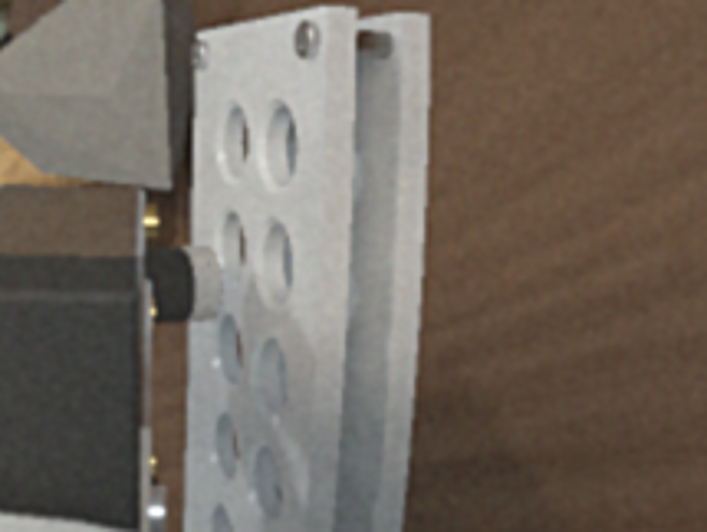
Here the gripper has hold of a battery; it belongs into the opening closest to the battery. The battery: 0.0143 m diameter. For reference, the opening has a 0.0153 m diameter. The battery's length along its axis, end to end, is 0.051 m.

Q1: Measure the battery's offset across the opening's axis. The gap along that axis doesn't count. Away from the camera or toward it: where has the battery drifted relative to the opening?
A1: Away from it
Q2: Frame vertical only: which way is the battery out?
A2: Toward the bottom
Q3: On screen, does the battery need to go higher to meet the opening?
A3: Yes
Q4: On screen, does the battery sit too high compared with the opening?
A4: No
